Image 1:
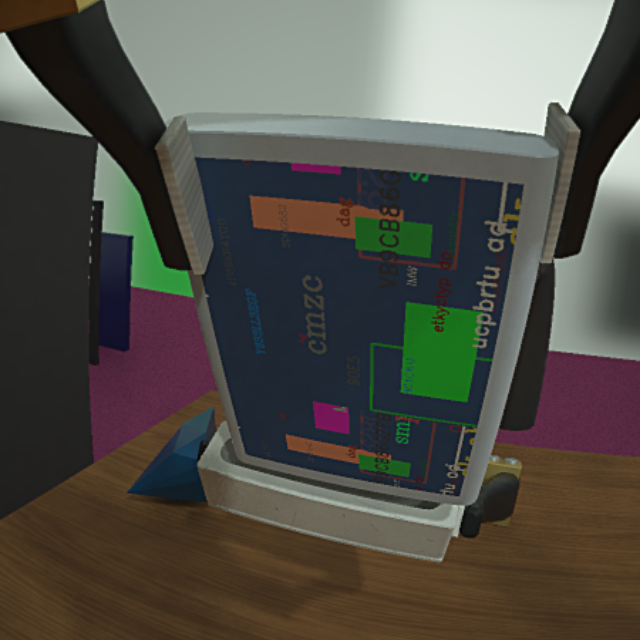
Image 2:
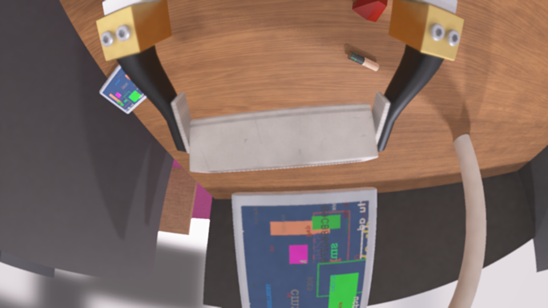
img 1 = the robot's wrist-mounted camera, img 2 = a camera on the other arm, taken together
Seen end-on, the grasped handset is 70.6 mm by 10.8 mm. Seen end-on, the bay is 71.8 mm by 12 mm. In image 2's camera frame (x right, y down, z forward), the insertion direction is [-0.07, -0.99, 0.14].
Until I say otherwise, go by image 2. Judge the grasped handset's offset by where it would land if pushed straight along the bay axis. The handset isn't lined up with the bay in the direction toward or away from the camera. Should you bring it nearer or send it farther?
Nearer
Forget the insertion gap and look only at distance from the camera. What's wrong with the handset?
Too far from the camera.
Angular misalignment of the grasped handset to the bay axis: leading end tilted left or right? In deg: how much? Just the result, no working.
2° right
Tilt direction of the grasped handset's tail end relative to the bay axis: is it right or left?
left
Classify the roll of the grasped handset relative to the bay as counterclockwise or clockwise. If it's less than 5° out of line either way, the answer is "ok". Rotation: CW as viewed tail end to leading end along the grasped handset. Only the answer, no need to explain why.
ok
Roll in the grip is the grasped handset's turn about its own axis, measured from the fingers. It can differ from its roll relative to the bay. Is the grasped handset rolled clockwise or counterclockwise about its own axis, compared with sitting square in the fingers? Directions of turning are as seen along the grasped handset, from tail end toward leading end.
clockwise
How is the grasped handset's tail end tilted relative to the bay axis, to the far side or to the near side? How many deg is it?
4° to the far side
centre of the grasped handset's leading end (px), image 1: [353, 472]
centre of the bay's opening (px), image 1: [328, 473]
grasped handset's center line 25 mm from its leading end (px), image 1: [352, 416]
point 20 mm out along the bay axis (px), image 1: [329, 431]
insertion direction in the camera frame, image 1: [-0.03, 0.86, 0.50]
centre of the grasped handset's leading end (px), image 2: [304, 192]
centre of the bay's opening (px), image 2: [282, 167]
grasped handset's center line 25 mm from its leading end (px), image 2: [305, 241]
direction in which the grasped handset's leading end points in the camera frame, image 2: [-0.04, -1.00, 0.06]
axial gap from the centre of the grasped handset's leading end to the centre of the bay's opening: 12.4 mm
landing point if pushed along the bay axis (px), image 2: [302, 166]
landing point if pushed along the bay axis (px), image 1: [352, 496]
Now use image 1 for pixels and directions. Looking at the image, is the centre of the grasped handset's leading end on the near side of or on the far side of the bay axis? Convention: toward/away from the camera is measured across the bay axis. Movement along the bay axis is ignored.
near side
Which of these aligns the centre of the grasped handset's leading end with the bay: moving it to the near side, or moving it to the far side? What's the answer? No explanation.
far side
